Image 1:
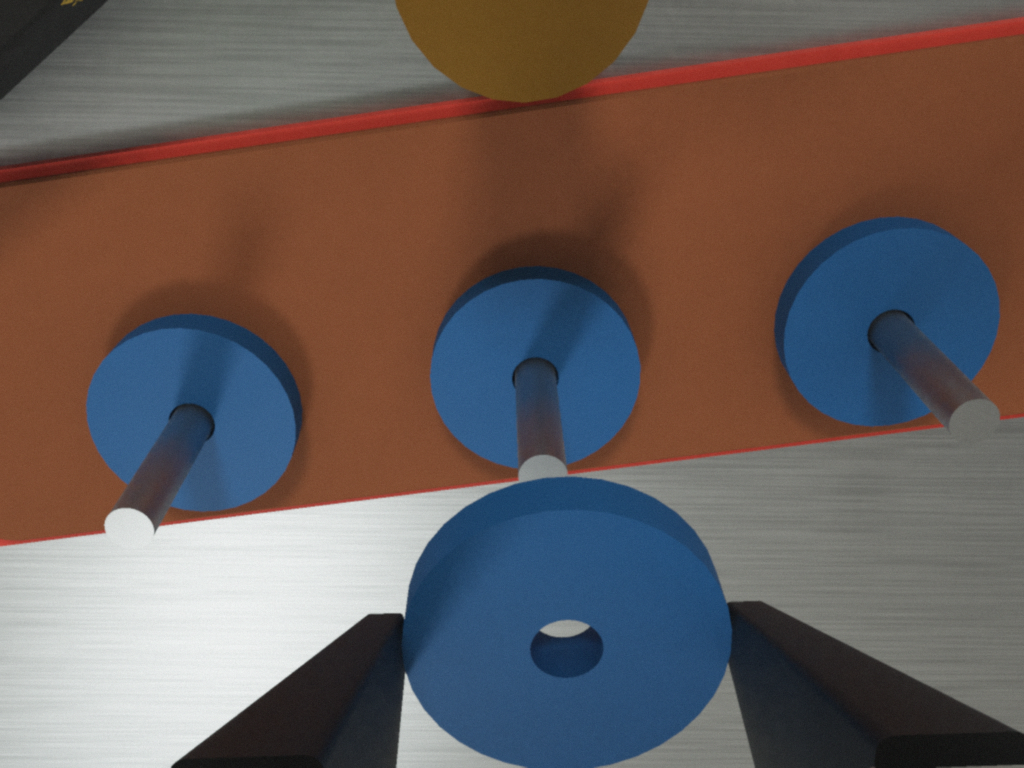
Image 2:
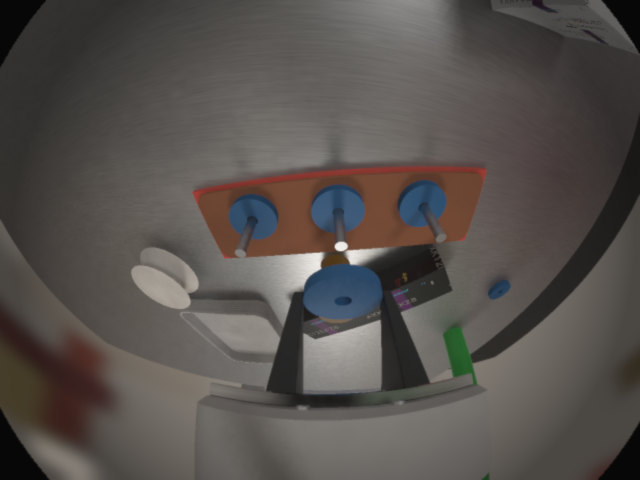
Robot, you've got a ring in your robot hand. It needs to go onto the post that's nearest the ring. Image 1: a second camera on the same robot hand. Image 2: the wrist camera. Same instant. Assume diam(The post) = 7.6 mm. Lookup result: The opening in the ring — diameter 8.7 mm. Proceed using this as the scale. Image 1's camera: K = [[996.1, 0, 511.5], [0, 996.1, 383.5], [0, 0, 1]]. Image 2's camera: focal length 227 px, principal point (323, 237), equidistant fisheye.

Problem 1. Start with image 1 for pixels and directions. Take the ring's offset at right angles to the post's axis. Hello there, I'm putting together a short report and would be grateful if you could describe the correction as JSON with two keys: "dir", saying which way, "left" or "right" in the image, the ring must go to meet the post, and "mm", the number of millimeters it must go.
{"dir": "left", "mm": 1}
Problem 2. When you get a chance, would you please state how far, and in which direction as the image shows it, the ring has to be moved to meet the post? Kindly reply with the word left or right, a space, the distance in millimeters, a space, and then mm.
left 1 mm
